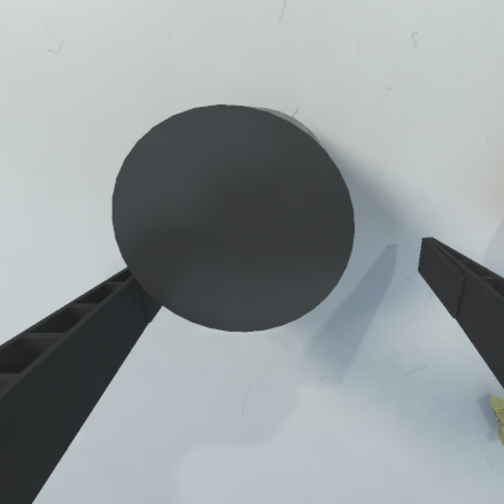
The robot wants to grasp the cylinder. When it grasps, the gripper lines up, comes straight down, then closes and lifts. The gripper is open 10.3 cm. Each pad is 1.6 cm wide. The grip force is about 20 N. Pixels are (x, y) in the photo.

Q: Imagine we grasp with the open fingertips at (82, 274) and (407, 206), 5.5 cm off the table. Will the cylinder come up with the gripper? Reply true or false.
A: true
